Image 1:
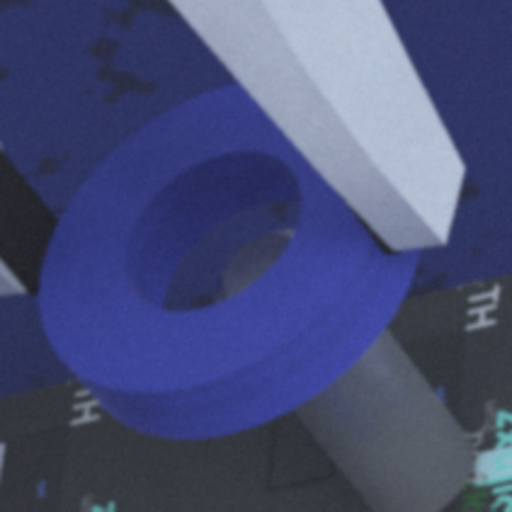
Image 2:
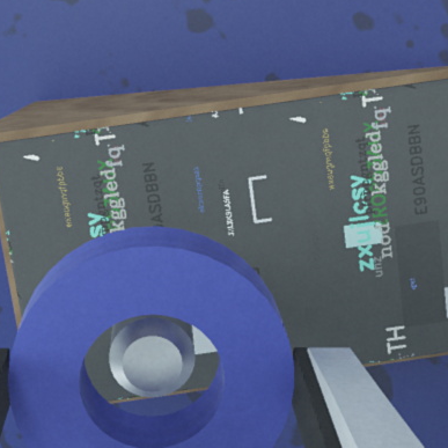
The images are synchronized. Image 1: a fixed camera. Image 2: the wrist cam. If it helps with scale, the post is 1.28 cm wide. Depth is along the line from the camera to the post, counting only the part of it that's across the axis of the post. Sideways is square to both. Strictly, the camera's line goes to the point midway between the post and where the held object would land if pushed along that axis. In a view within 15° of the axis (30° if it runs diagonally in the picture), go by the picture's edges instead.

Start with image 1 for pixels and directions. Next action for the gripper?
It's lined up and straight, so slide it straight on.

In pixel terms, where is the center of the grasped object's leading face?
(250, 279)

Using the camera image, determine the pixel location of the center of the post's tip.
(262, 268)

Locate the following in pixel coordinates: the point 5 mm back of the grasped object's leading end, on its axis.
(228, 250)

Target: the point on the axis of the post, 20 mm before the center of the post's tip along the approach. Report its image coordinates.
(171, 151)

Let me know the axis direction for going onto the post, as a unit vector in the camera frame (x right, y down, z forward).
[0.34, 0.66, 0.67]

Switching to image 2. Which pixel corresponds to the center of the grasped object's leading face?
(152, 353)

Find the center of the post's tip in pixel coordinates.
(152, 364)

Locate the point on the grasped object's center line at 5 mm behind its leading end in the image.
(152, 370)

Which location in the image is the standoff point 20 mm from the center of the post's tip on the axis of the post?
(151, 439)

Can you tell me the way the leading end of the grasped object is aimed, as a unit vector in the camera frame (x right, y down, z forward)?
[-0.04, -0.19, 0.98]

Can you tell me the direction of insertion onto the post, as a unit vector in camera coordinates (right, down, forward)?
[-0.04, -0.19, 0.98]

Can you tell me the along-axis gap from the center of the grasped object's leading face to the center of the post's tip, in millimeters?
1

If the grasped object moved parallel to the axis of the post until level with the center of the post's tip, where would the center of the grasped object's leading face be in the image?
(152, 349)

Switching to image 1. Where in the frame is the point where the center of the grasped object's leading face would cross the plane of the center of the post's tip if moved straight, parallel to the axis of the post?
(257, 287)
